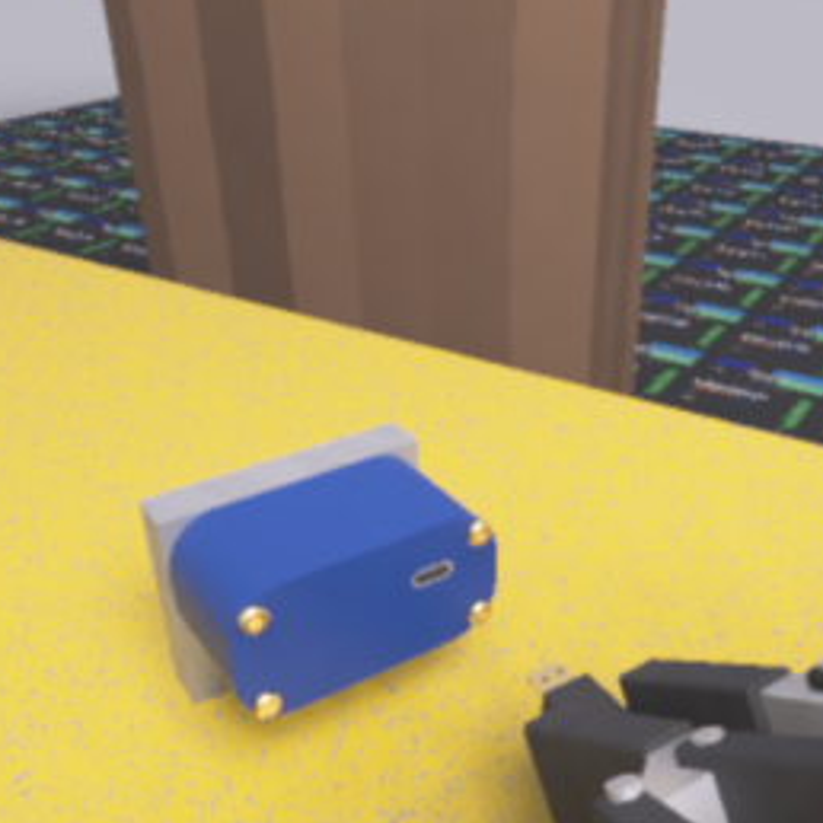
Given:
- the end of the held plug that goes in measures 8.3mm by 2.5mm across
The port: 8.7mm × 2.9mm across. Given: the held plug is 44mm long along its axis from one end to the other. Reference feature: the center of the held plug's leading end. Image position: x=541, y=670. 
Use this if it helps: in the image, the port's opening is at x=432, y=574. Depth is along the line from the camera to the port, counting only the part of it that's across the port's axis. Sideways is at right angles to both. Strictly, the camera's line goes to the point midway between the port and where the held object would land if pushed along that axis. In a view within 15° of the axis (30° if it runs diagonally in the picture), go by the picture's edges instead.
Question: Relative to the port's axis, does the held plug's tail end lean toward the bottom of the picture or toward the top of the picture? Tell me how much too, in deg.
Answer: 2 deg down

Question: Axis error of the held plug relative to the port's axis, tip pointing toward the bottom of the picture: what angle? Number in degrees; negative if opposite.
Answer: -2

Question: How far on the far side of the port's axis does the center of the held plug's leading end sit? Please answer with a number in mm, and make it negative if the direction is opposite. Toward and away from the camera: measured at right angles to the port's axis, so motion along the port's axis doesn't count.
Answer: 3.4

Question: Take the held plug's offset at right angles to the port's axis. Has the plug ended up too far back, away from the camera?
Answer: Yes

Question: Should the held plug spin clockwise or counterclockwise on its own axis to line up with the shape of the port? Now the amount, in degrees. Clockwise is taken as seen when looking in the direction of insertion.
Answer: Unclear from this view: probably between 22 deg clockwise and 6 deg counterclockwise. I'd look again from closer, or from another side.

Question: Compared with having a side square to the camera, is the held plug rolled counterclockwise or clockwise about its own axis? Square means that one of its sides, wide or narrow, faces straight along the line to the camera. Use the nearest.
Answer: Clockwise

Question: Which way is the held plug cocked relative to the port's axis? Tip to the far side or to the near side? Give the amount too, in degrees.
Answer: 2 deg to the near side

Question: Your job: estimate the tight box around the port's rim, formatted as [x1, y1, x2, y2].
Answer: [415, 564, 449, 584]

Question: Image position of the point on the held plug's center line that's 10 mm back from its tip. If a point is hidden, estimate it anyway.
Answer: x=573, y=702

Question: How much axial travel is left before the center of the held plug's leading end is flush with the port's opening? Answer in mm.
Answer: 35.4 mm

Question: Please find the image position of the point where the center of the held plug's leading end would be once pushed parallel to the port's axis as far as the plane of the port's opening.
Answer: x=441, y=580

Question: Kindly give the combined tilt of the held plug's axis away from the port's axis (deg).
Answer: 3
